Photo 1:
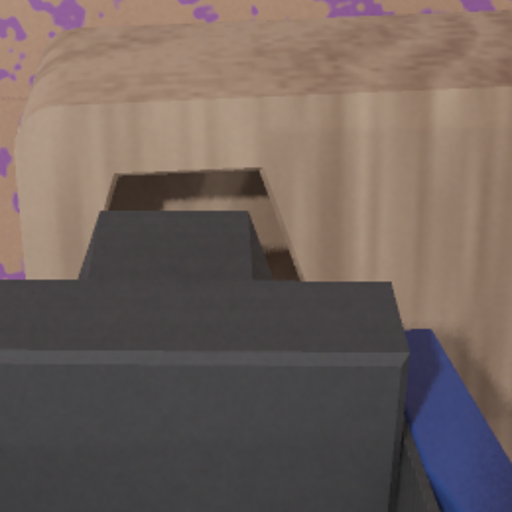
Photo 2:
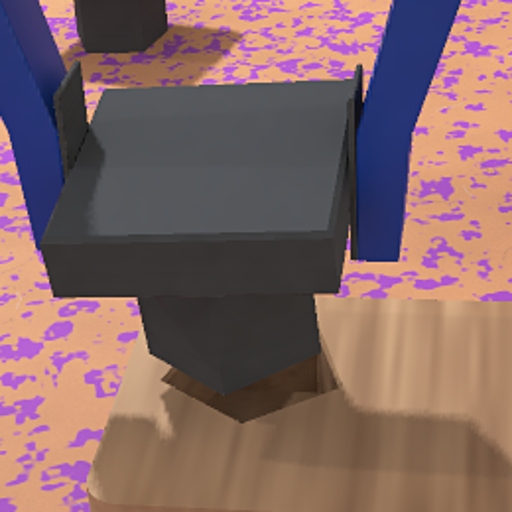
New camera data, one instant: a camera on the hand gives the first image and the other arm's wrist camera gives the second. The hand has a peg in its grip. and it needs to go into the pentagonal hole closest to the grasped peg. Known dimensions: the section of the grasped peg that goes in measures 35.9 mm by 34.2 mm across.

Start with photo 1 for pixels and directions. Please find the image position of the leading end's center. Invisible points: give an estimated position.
(175, 293)
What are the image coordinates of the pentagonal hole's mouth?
(191, 261)
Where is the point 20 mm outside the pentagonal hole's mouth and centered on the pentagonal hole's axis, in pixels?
(197, 332)
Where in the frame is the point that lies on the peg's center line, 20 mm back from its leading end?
(171, 386)
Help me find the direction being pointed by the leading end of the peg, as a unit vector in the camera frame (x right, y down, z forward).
[0.03, -0.41, 0.91]
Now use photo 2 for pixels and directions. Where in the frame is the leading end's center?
(238, 334)
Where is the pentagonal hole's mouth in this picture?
(255, 366)
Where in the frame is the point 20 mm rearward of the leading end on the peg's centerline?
(225, 257)
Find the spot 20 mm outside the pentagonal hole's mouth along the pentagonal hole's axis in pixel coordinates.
(249, 285)
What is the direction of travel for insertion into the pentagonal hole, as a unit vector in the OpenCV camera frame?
[0.05, 0.82, 0.57]
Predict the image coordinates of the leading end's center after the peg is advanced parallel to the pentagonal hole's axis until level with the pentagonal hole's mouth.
(241, 367)
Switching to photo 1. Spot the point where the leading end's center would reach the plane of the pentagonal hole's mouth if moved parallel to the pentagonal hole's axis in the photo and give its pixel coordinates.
(174, 266)
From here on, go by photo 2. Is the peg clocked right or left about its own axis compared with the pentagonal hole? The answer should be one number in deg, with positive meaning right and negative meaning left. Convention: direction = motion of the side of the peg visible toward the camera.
-1.0
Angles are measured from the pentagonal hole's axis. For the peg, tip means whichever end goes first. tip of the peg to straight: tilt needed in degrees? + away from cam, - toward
-5.7°
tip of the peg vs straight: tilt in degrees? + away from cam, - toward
+5.7°
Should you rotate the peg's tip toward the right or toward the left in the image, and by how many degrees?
Toward the left, 4.6°
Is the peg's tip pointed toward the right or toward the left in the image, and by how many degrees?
Toward the right, 4.6°
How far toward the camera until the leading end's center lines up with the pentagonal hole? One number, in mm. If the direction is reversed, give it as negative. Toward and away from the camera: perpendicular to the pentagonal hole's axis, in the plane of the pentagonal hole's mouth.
-0.2
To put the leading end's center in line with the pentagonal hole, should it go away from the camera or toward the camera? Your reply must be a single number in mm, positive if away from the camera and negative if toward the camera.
+0.2
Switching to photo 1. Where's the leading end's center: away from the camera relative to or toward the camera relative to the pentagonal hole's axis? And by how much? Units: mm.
0.6 mm away
